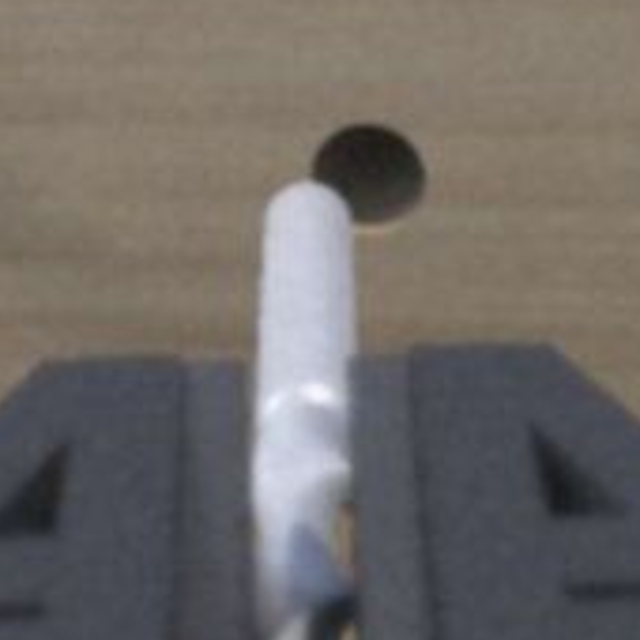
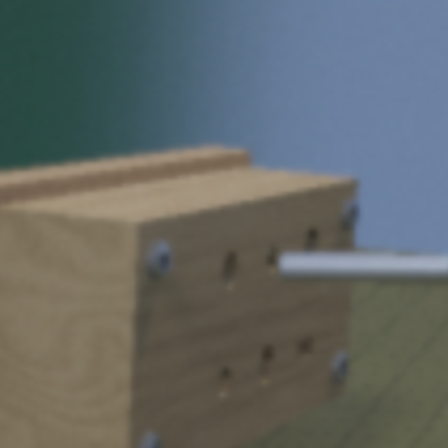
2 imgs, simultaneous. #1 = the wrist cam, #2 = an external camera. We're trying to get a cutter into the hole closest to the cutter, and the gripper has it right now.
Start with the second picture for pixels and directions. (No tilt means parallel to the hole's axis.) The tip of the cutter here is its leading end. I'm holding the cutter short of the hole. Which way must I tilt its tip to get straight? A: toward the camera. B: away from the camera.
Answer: B
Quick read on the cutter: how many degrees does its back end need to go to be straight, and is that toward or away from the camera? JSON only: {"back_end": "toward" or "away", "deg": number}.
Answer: {"back_end": "toward", "deg": 3}
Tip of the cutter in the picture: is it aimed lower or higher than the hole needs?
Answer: lower
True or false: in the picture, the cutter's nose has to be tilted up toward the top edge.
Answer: True
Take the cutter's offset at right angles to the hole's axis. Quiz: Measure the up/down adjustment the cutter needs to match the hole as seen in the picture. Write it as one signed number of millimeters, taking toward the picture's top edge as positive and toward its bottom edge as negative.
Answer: -1.1 mm
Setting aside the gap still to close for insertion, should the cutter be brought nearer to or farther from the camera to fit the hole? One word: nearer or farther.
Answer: farther
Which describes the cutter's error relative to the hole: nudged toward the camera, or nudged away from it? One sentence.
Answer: It's nudged toward the camera.
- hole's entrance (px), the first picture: [367, 178]
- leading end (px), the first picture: [308, 222]
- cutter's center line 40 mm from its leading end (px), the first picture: [307, 616]
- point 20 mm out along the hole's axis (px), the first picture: [344, 363]
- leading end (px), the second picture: [281, 267]
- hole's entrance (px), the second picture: [230, 270]
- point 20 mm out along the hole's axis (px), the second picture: [360, 284]
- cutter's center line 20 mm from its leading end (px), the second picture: [418, 269]
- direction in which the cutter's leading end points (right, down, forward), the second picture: [-0.97, -0.03, 0.25]
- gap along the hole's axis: 8.8 mm
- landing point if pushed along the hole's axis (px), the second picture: [224, 261]
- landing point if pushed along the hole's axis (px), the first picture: [320, 149]
